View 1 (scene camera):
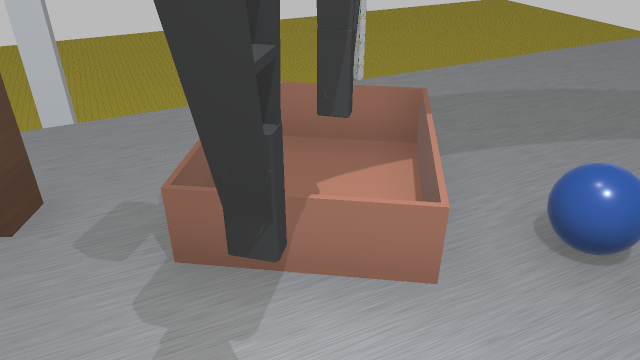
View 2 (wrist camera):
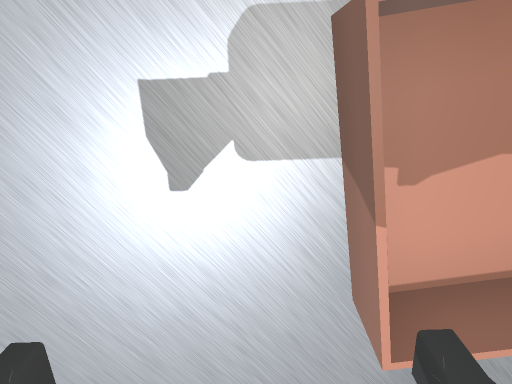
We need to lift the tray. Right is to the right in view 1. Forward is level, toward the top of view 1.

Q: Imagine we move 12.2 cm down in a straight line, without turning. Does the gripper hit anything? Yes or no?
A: Yes
